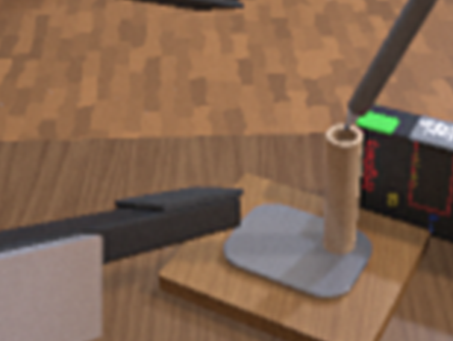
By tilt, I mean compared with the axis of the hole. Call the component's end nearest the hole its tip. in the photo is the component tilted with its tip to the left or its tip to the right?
left
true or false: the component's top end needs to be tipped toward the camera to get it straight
false
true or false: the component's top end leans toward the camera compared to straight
true
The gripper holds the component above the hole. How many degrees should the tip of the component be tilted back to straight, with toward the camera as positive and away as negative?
+11°
